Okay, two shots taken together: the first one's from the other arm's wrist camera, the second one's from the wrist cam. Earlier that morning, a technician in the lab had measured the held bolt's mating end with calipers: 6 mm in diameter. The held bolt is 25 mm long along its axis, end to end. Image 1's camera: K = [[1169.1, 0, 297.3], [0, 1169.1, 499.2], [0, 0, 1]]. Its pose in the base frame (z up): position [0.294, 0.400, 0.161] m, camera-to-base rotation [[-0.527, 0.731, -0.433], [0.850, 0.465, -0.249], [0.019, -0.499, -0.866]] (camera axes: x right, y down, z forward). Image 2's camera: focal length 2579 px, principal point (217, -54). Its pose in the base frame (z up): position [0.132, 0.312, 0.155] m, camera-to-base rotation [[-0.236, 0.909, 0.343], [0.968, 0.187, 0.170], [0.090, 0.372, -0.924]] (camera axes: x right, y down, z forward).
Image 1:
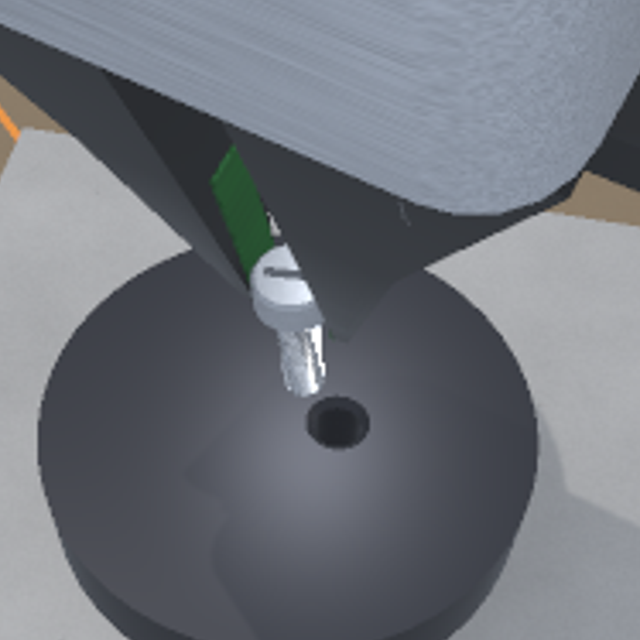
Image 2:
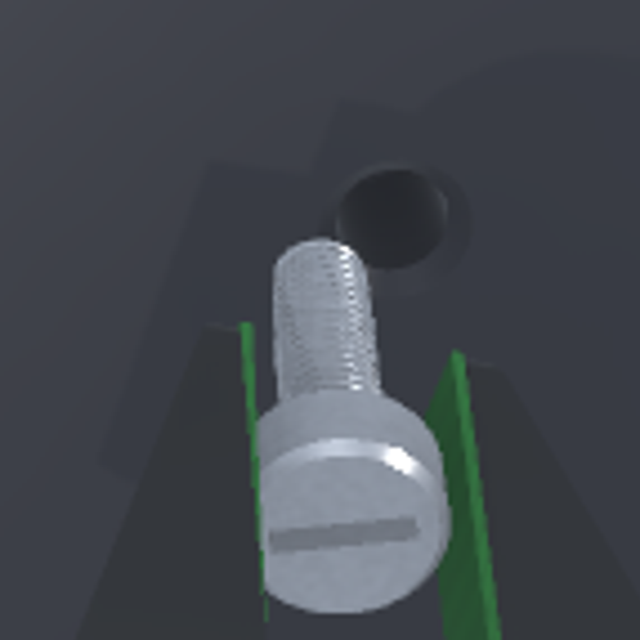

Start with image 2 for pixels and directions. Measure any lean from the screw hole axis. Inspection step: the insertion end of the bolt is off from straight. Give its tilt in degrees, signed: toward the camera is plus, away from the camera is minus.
2°

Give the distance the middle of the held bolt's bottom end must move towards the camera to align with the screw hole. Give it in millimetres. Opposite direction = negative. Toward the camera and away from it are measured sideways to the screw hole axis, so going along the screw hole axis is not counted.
-2

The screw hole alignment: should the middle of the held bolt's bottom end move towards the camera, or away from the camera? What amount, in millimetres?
2 mm away

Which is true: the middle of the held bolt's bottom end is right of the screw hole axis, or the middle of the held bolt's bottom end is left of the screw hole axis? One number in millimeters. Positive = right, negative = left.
-5

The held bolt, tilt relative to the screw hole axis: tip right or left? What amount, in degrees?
5 degrees right

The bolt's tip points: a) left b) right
b

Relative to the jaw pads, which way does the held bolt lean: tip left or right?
right

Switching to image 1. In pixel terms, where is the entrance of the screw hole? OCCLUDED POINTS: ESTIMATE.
(337, 422)

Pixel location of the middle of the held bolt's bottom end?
(304, 381)

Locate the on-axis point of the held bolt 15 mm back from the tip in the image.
(297, 320)

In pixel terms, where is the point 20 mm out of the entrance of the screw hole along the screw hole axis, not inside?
(344, 343)

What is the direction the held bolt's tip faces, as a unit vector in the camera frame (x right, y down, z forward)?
[0.07, 0.47, 0.88]

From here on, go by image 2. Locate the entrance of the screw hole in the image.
(395, 229)

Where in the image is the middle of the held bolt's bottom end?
(319, 278)

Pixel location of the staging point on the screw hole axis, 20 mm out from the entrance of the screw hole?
(449, 395)

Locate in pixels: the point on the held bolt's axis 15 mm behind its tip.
(332, 422)

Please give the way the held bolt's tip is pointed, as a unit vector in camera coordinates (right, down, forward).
[-0.01, -0.42, 0.91]

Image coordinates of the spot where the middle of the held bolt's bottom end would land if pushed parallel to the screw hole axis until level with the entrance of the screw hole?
(304, 222)

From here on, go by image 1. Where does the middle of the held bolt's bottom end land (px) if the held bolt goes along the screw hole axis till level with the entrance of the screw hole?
(303, 408)
